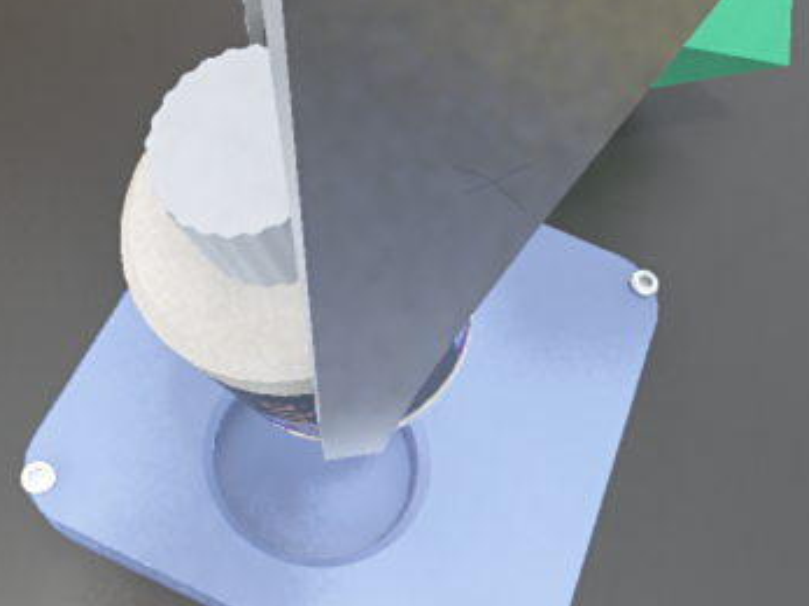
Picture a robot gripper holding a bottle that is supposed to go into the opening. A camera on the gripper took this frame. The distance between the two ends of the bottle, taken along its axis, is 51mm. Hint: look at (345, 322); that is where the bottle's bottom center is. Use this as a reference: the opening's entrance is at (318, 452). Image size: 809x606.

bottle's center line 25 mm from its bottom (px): (308, 256)
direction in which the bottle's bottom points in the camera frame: [0.26, 0.20, 0.95]
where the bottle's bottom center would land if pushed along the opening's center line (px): (316, 412)
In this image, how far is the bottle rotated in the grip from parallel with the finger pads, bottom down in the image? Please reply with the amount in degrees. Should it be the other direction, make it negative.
-13.0
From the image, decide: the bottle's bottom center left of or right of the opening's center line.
left
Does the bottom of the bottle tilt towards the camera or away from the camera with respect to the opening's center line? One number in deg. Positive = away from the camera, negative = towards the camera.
15.6
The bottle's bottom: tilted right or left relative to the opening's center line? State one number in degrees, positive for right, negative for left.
15.4
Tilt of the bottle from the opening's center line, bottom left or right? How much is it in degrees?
15.4 degrees right
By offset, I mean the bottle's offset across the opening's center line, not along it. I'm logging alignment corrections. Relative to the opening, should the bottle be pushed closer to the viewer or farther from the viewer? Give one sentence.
It should be pushed closer to the viewer.
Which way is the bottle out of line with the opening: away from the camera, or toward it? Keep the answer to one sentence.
It is out of line away from the camera.
